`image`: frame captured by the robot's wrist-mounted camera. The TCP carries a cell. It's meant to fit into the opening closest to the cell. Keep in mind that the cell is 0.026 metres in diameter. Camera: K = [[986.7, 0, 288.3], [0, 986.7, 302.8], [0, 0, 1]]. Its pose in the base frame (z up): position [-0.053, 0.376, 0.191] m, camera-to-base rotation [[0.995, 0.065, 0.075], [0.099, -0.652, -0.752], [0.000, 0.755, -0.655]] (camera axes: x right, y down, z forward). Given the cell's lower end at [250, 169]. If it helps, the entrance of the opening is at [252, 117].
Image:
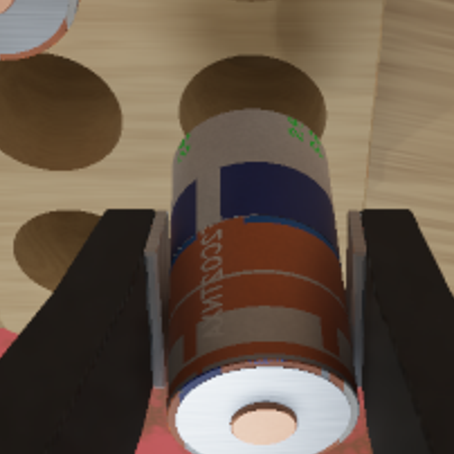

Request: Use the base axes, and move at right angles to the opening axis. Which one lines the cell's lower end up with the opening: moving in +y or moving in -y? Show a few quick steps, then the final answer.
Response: Move right ≈ 0.1 mm, along [1.00, 0.04, 0.00]
Move away from the camera ≈ 1.3 mm, along [0.04, -1.00, 0.00]
y: 0.1 × 0.04 + 1.3 × -1.0 = -1.3 mm
=> -y
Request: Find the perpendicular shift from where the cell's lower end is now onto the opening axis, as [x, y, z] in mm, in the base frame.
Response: [0.2, -1.3, 0.0]
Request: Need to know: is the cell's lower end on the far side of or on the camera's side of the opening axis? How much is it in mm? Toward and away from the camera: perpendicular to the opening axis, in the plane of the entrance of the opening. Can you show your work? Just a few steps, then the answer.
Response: Tip at [250, 169], opening at [252, 117]
Gap along the axis ≈ 15.5 mm
Pushed straight in, it lands at [252, 111]
Its miss has a component of 5.7 px towards the camera
Scale that way ≈ 4.49 px/mm
Offset = 5.7 / 4.49 = 1.3 mm
=> 1.3 mm to the camera's side
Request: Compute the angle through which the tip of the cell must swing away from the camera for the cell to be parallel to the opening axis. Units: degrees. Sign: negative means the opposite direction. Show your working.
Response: Tip at [250, 169]
50 mm back along its center line: [263, 419]
If it were straight, that would be at [240, 418]
The difference has a component of 0.8 px away from the camera
At about 4.23 px/mm, that's 0.8 / 4.23 = 0.2 mm
Its tail end leans asin(0.2 / 50) = 0° that way
=> 0
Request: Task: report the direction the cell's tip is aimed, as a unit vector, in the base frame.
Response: [-0.06, 0.00, -1.00]
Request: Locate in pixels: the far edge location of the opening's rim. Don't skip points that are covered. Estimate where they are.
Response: [250, 172]
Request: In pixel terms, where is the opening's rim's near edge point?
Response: [255, 54]
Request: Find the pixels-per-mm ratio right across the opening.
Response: 5.6
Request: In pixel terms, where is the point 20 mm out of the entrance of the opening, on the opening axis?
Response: [249, 193]
